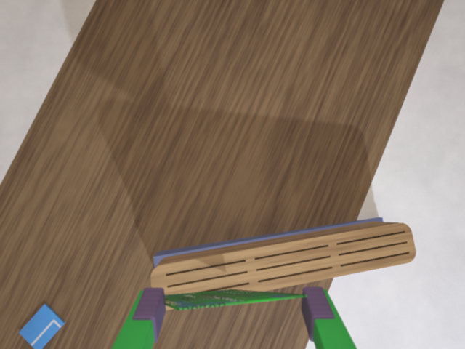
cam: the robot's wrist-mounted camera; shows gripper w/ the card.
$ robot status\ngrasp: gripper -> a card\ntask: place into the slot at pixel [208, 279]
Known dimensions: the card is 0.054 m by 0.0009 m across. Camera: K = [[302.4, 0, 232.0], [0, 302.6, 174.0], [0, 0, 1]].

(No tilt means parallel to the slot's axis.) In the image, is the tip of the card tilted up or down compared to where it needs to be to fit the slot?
down

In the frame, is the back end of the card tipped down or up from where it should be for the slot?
up

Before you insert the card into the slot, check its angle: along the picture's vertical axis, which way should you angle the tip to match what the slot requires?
Up

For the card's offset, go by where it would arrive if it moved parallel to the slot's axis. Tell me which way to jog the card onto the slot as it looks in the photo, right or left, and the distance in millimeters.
Right, 10.0 millimeters

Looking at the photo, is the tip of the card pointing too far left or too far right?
It's pointing too far left.

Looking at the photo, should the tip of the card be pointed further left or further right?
It should be pointed further right.

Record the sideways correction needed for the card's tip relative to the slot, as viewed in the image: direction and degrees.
Right, 14.8°

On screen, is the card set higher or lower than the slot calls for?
lower

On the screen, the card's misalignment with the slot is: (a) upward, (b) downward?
(b) downward

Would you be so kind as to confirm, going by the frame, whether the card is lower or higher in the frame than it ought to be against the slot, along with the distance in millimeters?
Lower, 5.7 mm

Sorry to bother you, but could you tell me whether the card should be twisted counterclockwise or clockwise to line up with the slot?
Counterclockwise

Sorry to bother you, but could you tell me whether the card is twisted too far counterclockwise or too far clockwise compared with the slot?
Clockwise

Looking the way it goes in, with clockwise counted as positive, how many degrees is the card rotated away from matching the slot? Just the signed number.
+8.2
